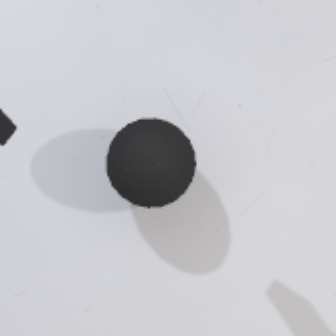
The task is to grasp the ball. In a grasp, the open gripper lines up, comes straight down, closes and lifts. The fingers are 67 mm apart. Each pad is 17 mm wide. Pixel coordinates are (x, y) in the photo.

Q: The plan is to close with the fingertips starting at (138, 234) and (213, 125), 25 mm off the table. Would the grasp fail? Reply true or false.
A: false
